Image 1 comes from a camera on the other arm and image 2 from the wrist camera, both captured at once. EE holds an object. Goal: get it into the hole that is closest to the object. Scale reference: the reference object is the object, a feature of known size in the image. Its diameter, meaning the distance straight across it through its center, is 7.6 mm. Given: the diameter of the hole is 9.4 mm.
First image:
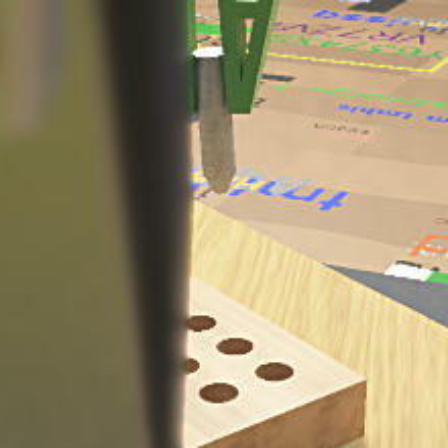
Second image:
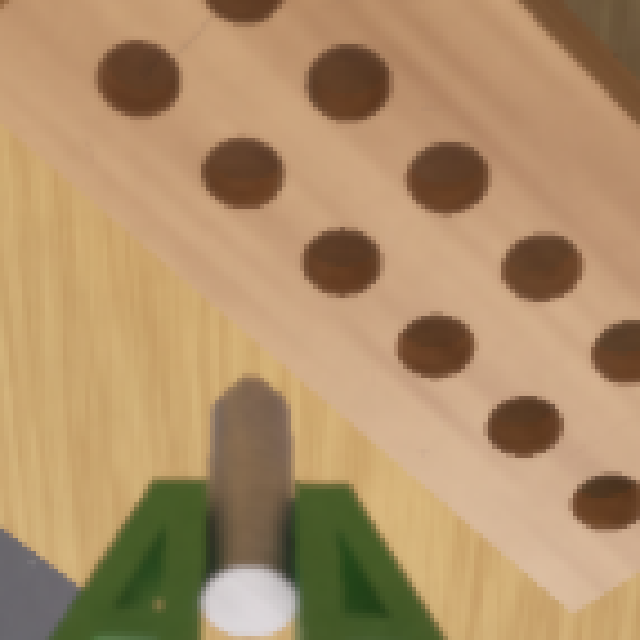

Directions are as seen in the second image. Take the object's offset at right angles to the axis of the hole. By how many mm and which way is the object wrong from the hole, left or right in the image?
2.9 mm right

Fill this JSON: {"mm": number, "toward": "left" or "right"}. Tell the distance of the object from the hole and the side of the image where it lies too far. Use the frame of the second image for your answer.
{"mm": 2.9, "toward": "right"}

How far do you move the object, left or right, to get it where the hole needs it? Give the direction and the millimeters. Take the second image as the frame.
2.9 mm left

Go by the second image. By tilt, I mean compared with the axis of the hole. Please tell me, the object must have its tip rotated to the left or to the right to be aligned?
To the right.

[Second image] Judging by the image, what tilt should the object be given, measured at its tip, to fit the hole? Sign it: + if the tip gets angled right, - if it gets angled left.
3°

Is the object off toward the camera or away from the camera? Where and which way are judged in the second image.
away from the camera

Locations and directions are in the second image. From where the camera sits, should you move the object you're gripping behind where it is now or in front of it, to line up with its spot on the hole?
In front

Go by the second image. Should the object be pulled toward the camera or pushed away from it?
pulled
